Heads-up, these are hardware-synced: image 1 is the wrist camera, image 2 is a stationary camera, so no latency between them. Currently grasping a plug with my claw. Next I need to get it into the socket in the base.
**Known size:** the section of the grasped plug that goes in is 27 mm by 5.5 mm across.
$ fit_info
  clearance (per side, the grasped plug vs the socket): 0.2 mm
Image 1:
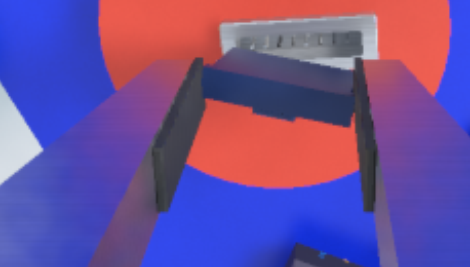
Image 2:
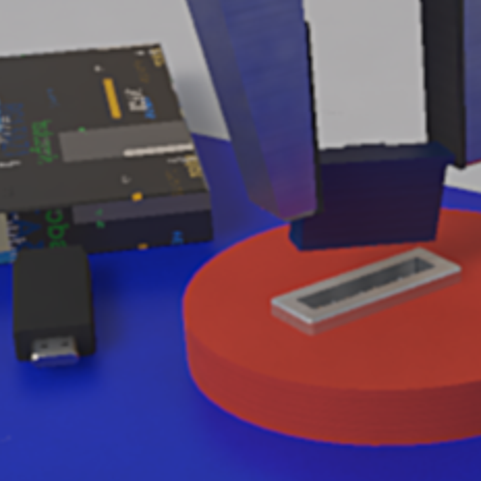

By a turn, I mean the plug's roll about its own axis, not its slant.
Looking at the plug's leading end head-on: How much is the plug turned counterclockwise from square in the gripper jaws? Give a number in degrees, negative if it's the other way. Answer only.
9
